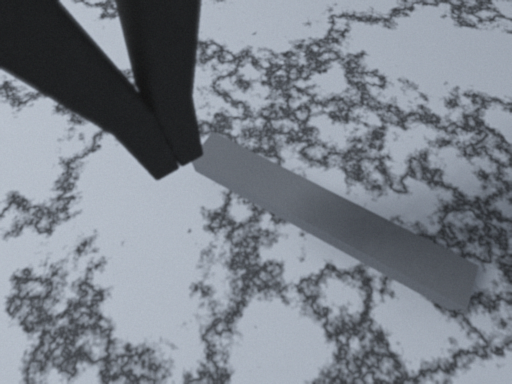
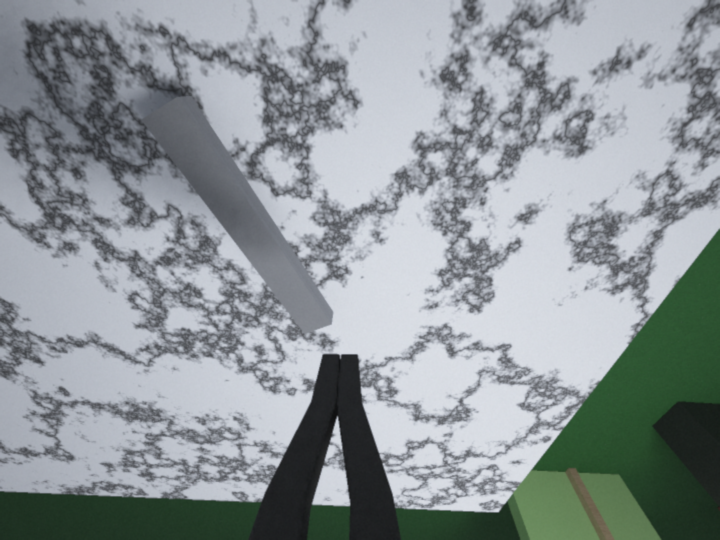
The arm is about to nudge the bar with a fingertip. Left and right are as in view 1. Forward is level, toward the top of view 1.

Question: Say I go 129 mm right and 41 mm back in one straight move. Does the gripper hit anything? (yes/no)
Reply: no
